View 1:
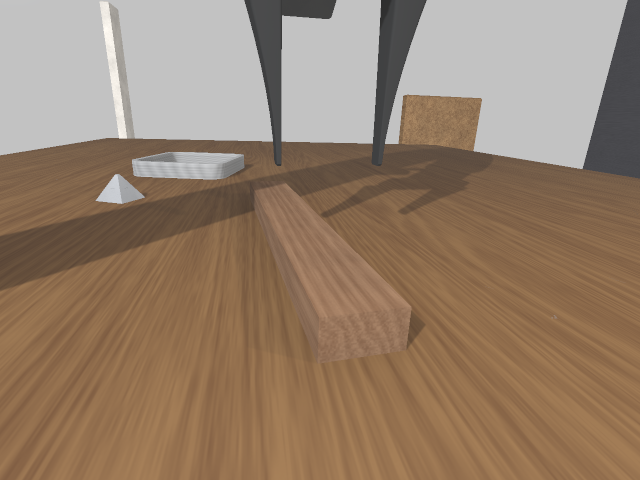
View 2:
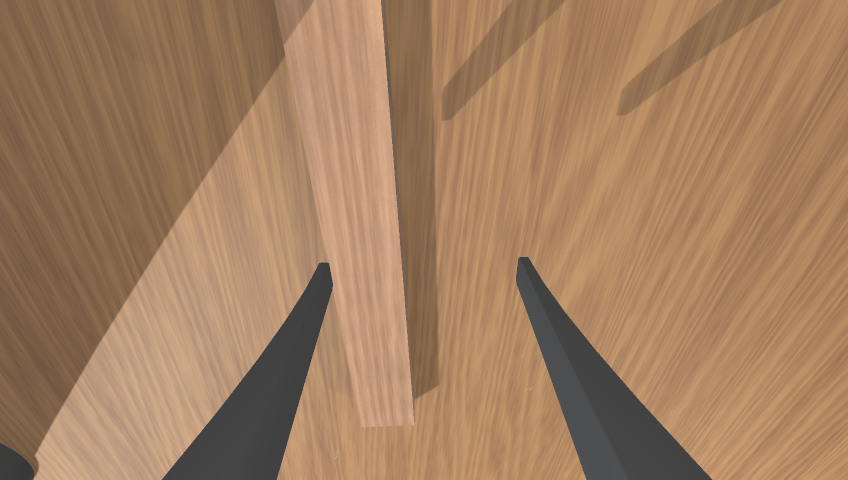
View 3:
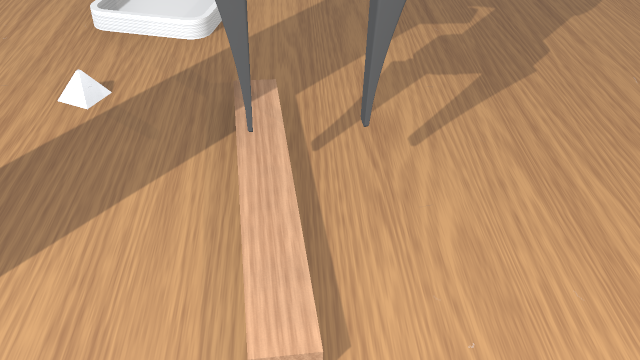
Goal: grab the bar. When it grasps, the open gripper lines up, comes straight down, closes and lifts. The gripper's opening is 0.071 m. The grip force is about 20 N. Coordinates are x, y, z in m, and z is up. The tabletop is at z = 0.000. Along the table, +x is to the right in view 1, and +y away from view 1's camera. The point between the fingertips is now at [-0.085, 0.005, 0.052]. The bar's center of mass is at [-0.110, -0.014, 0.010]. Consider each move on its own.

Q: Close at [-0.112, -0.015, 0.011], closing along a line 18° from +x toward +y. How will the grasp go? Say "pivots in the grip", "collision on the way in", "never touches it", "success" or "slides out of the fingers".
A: success

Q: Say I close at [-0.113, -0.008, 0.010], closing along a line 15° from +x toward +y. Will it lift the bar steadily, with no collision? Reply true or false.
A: true

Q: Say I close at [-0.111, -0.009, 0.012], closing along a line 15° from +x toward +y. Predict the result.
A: It's held firmly, and lifts cleanly.

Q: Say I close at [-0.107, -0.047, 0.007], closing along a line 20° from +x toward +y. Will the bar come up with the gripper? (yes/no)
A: yes

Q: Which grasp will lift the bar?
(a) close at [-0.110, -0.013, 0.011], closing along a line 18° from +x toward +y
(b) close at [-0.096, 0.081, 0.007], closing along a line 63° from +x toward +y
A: (a)

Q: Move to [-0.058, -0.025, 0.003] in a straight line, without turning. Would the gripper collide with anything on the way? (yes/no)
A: yes
